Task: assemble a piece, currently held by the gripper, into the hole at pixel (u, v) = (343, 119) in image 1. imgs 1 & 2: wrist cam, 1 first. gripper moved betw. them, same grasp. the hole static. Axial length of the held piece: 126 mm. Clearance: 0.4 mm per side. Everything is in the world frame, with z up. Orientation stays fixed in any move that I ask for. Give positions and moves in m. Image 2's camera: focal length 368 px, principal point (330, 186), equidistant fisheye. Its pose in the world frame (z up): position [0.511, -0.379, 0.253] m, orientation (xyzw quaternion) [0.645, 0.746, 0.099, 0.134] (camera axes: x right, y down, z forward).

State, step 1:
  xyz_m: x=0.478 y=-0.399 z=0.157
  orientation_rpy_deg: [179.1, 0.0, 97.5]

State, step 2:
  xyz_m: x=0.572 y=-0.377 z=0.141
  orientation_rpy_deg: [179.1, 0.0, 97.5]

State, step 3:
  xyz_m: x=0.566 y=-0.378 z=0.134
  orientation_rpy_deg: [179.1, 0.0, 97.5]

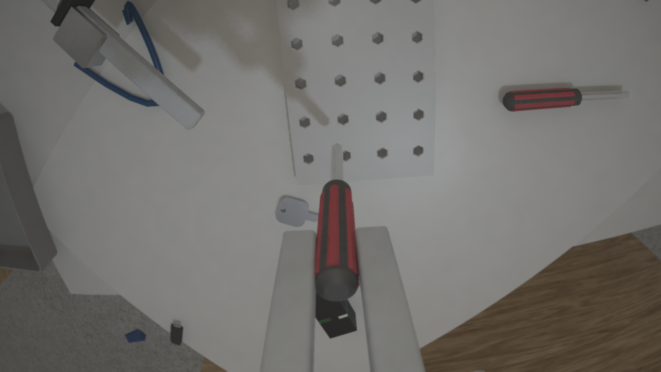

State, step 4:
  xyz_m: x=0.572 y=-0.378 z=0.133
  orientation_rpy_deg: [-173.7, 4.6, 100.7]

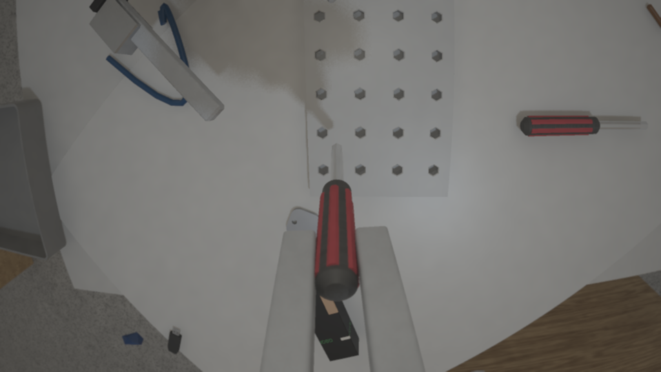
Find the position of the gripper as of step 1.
x=0.478 y=-0.399 z=0.157
